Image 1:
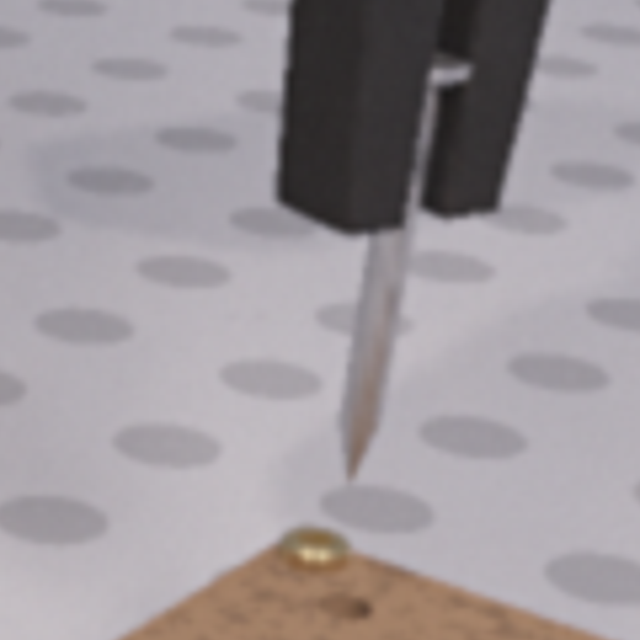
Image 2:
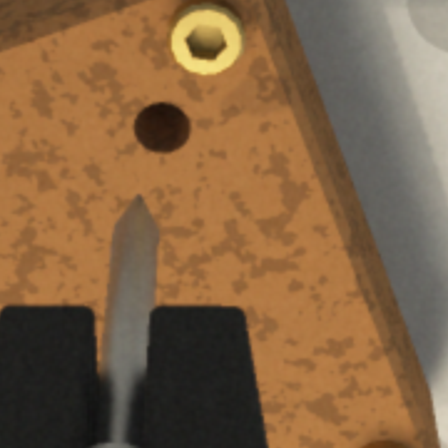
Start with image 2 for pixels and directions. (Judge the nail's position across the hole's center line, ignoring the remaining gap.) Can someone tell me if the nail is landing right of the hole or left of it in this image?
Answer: It's landing left of it.

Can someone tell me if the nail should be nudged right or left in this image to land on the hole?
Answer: It should be nudged right.
